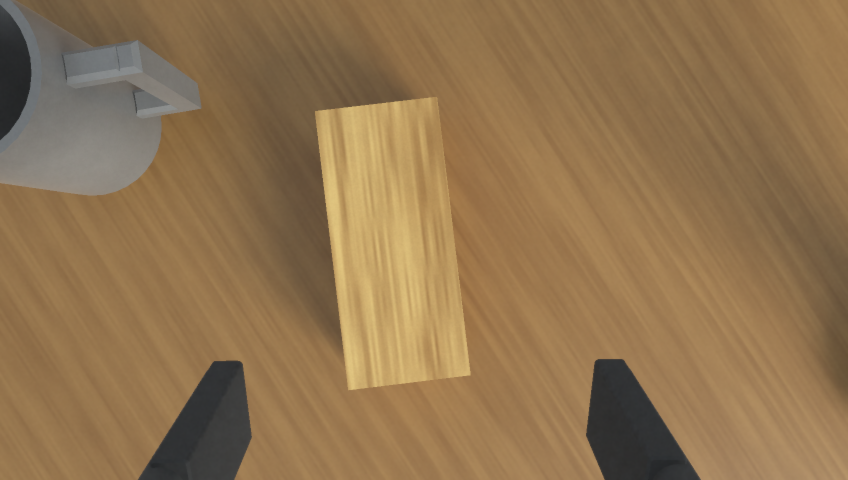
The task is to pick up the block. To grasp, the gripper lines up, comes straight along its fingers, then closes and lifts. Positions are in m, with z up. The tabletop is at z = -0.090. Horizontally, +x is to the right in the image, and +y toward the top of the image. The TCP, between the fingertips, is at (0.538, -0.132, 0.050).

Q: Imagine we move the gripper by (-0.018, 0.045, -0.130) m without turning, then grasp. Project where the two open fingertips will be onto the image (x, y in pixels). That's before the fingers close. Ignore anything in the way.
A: (291, 231) and (470, 231)

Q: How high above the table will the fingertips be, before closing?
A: 0.010 m

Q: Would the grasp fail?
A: No.

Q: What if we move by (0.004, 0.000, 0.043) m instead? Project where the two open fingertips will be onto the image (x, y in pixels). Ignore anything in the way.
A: (194, 468) and (682, 465)
